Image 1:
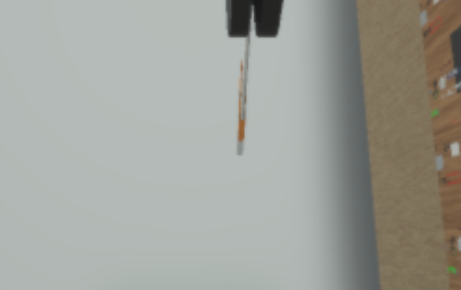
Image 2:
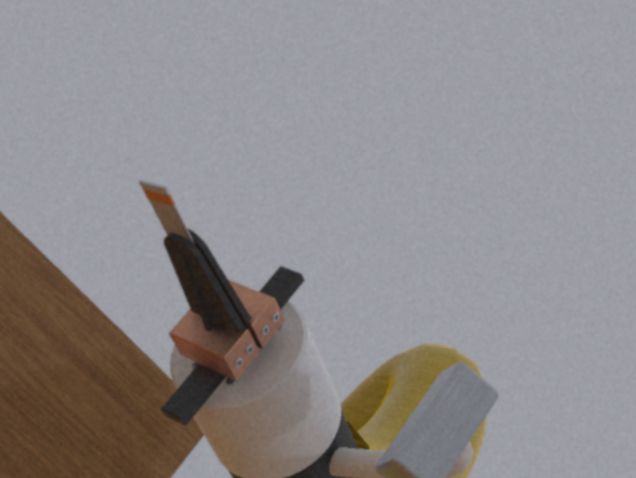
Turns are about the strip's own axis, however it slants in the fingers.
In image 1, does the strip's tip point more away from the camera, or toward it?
away
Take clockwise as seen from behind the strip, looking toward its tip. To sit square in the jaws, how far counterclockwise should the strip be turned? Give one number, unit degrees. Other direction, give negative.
4
